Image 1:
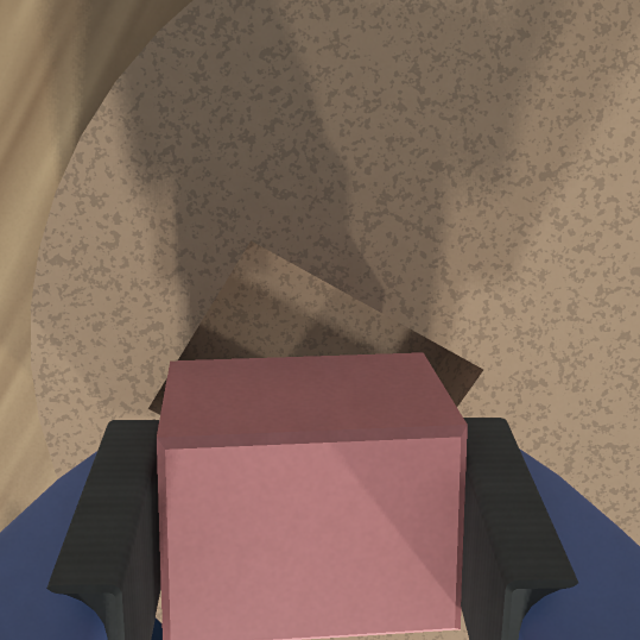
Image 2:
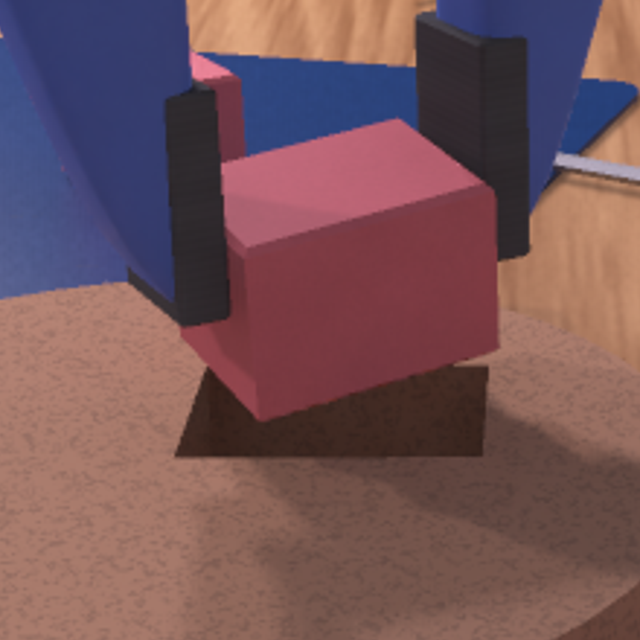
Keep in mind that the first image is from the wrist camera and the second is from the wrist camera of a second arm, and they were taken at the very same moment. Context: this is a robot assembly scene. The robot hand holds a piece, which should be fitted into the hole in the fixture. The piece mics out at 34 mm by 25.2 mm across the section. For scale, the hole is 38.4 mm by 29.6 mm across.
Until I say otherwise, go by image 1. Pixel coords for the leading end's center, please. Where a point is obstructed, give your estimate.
(297, 441)

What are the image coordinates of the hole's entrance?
(315, 389)

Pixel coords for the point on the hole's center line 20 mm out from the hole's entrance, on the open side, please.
(320, 471)

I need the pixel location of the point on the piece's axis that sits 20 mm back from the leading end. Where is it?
(311, 521)

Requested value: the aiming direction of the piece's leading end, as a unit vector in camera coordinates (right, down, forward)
[-0.09, -0.17, 0.98]

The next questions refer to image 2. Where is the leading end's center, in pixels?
(338, 348)

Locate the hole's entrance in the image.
(337, 409)

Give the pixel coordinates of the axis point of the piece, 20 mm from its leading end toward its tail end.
(328, 209)

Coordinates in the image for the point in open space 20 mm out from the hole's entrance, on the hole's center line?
(330, 264)

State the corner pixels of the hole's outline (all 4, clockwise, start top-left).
(206, 366), (489, 364), (482, 456), (173, 458)

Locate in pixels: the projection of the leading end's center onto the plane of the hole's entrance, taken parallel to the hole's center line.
(340, 394)

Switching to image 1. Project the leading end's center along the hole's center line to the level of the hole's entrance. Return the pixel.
(297, 416)

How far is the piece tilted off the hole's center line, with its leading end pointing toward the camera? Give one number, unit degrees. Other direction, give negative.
-6

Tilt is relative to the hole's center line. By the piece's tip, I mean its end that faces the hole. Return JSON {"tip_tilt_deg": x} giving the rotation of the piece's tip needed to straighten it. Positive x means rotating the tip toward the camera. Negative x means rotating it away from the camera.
{"tip_tilt_deg": 6}

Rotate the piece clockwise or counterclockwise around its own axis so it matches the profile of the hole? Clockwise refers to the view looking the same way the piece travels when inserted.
clockwise

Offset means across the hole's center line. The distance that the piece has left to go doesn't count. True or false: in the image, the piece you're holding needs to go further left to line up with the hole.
False

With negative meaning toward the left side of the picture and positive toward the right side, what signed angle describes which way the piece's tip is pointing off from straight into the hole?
-4°

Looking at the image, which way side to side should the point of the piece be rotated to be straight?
Right

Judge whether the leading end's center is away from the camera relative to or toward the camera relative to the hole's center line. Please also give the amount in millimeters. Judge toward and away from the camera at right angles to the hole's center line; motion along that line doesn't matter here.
away, 4 mm

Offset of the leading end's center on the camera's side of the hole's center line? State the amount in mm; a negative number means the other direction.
-4

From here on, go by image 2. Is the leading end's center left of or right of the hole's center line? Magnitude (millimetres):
right, 1 mm
